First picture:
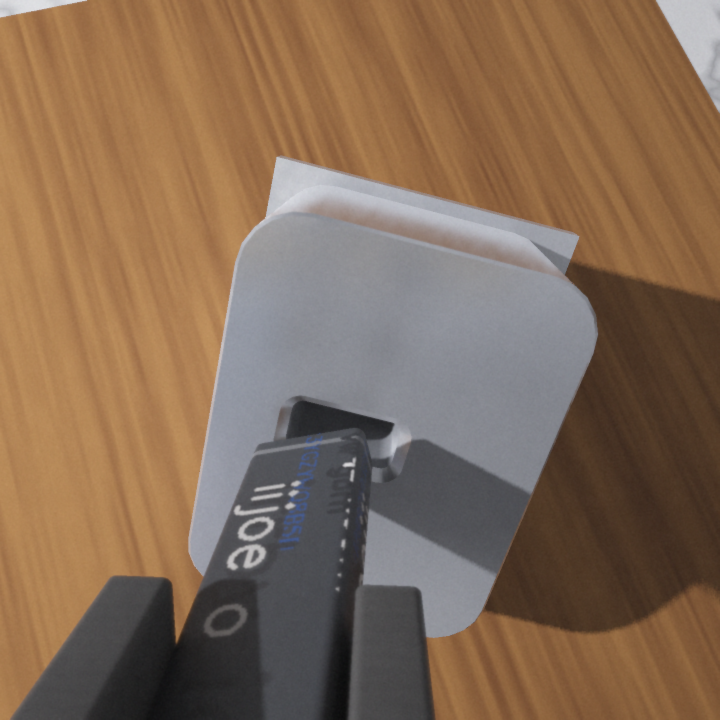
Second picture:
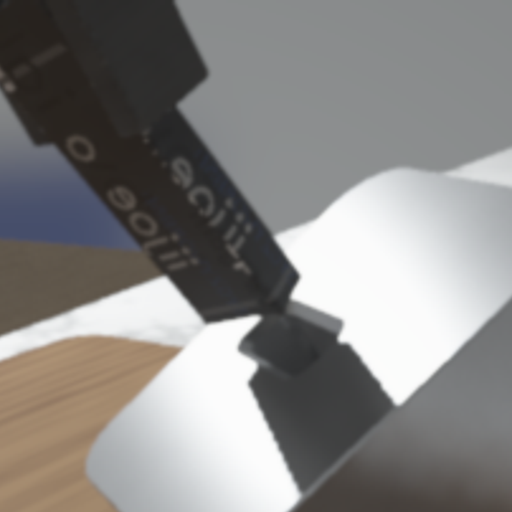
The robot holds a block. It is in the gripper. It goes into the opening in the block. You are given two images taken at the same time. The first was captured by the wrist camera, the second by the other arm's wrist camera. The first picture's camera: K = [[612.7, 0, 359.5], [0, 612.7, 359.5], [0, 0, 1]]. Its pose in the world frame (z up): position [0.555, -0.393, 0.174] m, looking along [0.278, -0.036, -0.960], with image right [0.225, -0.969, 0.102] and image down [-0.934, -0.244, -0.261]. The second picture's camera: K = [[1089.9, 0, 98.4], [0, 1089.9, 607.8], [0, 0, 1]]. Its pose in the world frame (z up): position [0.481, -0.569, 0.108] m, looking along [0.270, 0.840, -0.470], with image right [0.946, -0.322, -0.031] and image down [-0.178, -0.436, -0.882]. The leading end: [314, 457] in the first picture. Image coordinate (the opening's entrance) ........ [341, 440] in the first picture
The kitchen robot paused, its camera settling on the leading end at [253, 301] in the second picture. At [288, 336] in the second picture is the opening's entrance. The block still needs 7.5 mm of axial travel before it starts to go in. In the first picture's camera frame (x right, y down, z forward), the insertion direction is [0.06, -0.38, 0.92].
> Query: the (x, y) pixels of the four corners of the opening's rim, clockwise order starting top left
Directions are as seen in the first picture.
[292, 402], [403, 430], [389, 476], [281, 450]
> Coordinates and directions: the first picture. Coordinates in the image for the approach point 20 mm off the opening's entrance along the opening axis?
[330, 503]
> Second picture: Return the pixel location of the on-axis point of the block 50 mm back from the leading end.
[66, 67]
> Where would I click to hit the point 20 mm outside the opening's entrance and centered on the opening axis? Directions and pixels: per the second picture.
[225, 250]
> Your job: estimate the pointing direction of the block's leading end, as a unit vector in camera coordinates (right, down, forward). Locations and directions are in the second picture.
[0.64, 0.55, 0.54]
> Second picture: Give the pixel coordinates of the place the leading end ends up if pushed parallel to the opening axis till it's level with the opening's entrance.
[275, 332]
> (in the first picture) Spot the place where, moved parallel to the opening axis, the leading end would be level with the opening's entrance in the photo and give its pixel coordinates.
[319, 436]
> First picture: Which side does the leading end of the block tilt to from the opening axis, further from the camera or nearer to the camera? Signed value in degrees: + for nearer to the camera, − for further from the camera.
2
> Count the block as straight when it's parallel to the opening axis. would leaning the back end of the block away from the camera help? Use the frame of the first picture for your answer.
no
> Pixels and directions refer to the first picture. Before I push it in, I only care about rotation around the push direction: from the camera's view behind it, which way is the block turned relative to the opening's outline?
Counterclockwise
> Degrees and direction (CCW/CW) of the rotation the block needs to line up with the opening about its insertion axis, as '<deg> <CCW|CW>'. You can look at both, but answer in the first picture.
27 CW
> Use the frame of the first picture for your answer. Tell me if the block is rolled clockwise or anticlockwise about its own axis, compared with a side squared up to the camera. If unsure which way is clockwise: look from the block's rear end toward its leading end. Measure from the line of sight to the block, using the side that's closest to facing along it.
anticlockwise
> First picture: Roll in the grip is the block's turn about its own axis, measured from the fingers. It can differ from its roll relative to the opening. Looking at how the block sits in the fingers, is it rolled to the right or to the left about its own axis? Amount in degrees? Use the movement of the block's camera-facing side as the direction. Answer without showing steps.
left, 14 deg
